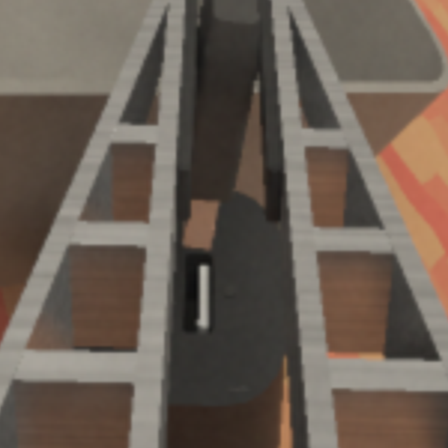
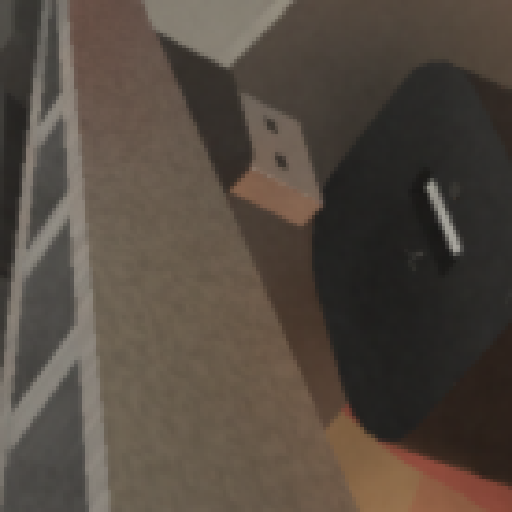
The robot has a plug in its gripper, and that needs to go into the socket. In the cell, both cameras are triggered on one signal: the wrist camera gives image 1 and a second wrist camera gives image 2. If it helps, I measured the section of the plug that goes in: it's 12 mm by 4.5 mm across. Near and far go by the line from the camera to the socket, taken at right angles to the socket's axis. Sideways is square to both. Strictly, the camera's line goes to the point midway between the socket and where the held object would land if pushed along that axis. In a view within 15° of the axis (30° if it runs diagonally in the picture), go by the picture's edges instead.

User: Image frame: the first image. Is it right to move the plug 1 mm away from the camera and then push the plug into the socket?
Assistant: No. Tilt the plug's tail end 6° left, pivoting on its leading end. Then make that move, and slide it straight in.
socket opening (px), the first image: (198, 292)
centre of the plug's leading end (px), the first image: (197, 210)
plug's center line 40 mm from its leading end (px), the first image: (230, 23)
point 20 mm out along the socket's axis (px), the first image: (200, 209)
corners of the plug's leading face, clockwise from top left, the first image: (185, 174), (211, 177), (210, 250), (182, 247)
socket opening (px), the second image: (434, 218)
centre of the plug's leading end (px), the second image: (300, 172)
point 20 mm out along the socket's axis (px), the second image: (303, 167)
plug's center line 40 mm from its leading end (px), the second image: (38, 39)
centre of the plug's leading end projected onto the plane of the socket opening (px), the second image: (434, 225)
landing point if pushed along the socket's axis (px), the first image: (196, 296)
